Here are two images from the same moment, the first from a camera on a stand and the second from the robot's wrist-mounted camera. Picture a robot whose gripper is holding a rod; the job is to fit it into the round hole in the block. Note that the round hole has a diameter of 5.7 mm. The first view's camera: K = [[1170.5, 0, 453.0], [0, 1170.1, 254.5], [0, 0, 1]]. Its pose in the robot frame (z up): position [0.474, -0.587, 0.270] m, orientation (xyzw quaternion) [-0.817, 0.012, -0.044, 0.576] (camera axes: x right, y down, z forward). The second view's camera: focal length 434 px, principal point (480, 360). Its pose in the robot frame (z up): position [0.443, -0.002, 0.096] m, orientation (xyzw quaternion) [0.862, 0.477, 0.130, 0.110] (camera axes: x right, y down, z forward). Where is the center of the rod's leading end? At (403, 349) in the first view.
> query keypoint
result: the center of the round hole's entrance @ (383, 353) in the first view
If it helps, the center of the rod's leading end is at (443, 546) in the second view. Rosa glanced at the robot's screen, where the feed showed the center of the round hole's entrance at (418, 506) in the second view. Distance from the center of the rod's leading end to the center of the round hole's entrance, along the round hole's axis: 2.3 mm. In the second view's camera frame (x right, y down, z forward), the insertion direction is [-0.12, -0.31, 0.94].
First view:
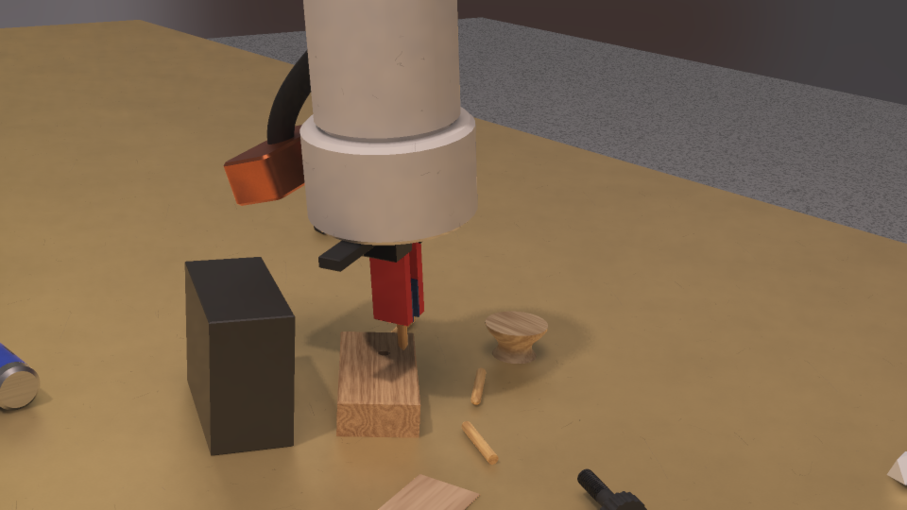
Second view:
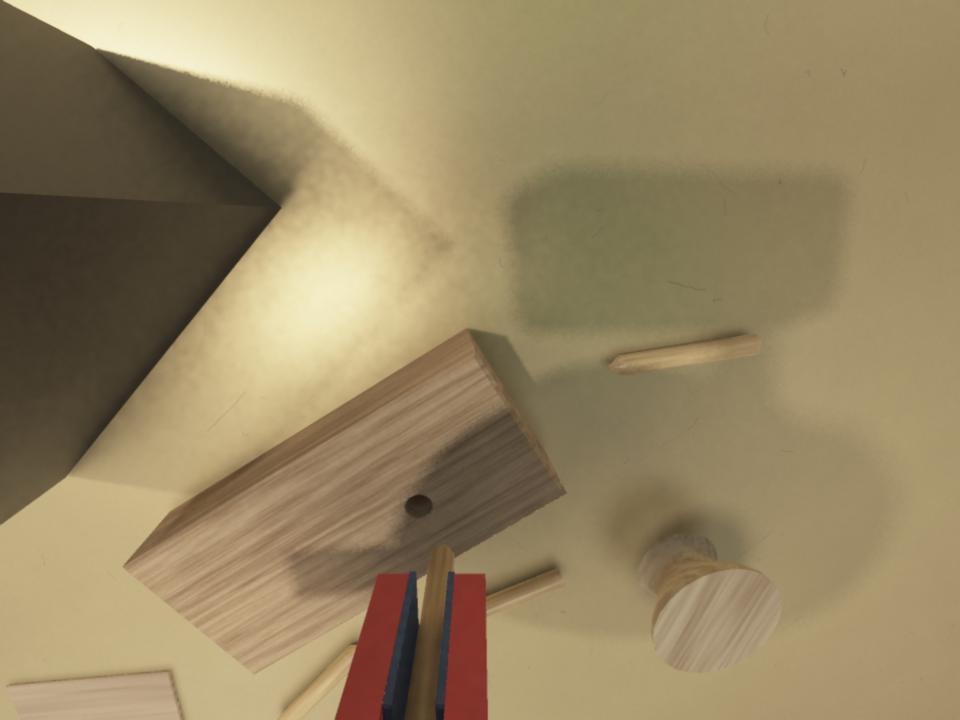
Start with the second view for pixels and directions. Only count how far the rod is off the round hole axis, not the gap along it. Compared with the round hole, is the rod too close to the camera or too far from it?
Too far
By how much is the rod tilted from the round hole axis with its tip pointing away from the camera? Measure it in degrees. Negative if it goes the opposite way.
2
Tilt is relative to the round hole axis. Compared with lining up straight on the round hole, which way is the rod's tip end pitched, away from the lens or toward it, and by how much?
Away from the lens, 2°
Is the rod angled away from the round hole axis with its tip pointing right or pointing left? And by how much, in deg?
7 degrees right
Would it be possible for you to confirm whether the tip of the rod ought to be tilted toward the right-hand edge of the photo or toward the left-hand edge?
It ought to be tilted toward the left-hand edge.
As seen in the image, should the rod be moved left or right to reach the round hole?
Left
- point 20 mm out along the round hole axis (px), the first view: (385, 317)
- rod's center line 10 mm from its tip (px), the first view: (402, 332)
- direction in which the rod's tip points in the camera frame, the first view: [0.03, 0.91, 0.42]
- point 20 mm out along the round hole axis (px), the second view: (417, 583)
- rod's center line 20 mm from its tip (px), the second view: (433, 629)
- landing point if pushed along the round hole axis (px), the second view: (443, 539)
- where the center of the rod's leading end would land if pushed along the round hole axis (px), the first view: (403, 353)
